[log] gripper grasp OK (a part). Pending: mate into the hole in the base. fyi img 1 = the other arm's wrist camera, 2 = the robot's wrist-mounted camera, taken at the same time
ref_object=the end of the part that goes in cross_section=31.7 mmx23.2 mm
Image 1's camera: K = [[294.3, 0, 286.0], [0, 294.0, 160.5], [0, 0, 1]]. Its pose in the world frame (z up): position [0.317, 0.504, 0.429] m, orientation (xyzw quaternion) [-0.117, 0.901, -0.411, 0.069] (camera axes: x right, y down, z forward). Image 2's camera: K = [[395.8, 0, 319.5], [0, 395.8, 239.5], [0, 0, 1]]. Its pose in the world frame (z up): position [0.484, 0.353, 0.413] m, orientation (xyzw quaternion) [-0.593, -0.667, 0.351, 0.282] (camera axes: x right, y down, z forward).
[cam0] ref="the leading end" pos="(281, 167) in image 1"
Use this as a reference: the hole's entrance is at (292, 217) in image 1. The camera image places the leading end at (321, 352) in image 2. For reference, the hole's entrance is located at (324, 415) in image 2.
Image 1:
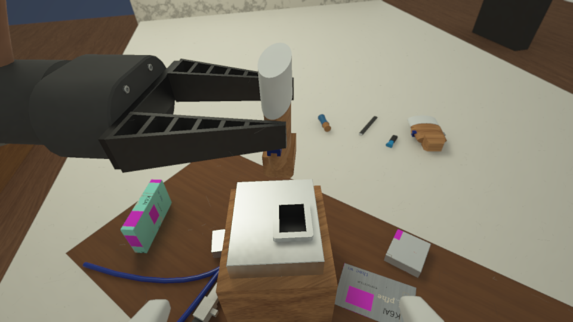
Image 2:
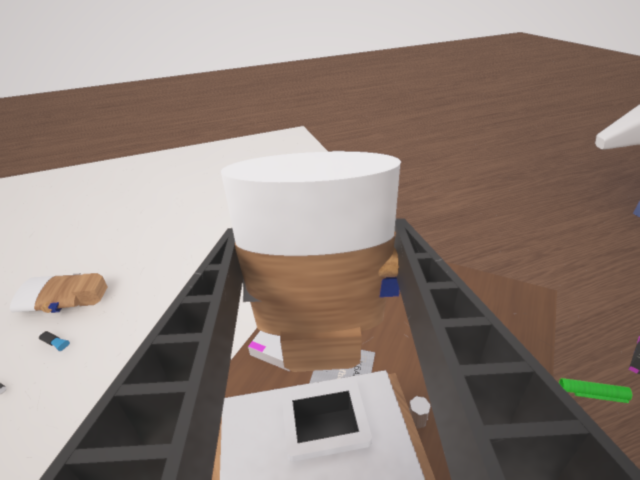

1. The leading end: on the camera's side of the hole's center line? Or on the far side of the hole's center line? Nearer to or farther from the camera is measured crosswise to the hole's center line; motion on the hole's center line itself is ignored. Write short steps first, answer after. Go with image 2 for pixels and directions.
Image 2: leading end at (321, 352), hole at (324, 415)
Image 1: leading end at (281, 167), hole at (292, 217)
Let g be the gap along the axis, d the offset away from image 2's camera, and s the offset to the right in image 2
s ≈ 0.5 mm
In image 2 it looks 25.6 mm out along the axis: 0.49 g + 0.87 d = 25.6
In image 1 it looks 41.0 mm out along the axis: 0.62 g - 0.07 d - 0.78 s = 41.0
Solving: g = 65.9 mm, d = -7.7 mm
So: camera's side

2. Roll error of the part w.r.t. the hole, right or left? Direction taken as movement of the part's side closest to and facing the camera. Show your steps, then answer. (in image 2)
Across its leading end, its midline runs from (294, 354) to (349, 351)
Matched to the hole, that would run from (294, 357) to (348, 348)
So it's rolled about 7° left
So: left

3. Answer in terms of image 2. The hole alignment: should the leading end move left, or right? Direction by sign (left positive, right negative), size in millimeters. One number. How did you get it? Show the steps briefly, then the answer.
Leading end at (321, 352), hole at (324, 415)
Gap along the axis ≈ 65.8 mm
Pushed straight in, it lands at (326, 429)
Its miss has a component of 0.9 px right
Scale that way ≈ 1.81 px/mm
Offset = 0.9 / 1.81 = 0.5 mm
So: 0.5
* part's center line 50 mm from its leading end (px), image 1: (278, 115)
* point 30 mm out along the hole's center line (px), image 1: (291, 196)
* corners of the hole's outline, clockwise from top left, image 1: (278, 204), (303, 203), (306, 231), (279, 232)
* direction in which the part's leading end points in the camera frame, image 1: [0.03, 0.76, 0.65]
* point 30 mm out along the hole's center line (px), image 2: (322, 384)
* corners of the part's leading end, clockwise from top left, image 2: (294, 338), (347, 335), (351, 368), (293, 371)
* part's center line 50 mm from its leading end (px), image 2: (316, 267)
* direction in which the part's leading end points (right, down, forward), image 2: [0.04, 0.80, 0.59]
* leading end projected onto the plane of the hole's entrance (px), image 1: (283, 217)
